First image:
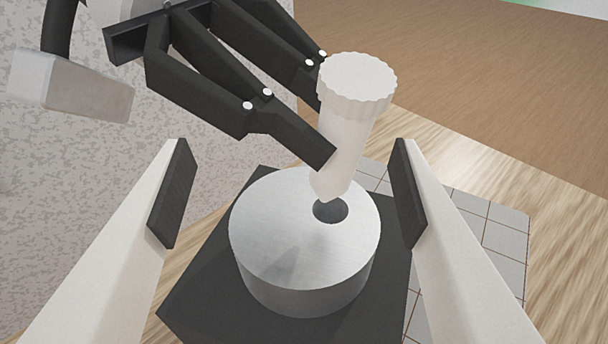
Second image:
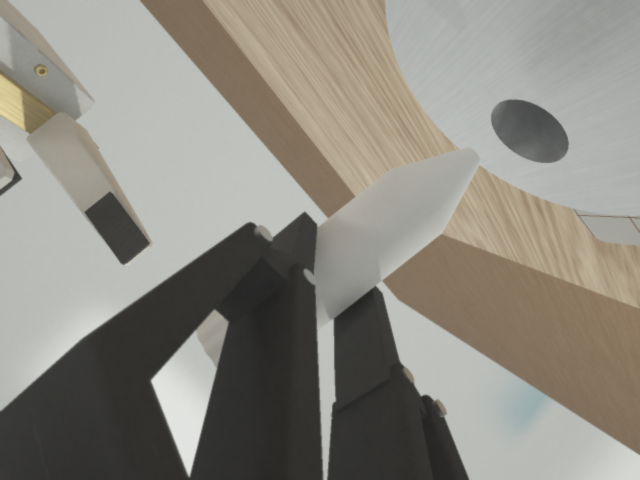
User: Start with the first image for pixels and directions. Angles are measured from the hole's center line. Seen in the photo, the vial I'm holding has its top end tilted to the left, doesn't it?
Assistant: No
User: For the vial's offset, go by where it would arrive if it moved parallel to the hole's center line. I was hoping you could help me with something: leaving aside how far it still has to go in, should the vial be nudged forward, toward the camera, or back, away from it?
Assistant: back
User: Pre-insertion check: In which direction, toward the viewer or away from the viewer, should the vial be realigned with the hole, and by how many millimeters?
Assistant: Away from the viewer, 8.8 mm
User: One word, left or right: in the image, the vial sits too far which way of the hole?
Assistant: left
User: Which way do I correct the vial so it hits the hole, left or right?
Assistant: right
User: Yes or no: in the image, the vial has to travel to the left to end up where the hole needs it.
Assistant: No
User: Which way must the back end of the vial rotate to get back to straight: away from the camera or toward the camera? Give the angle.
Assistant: Away from the camera, 10°
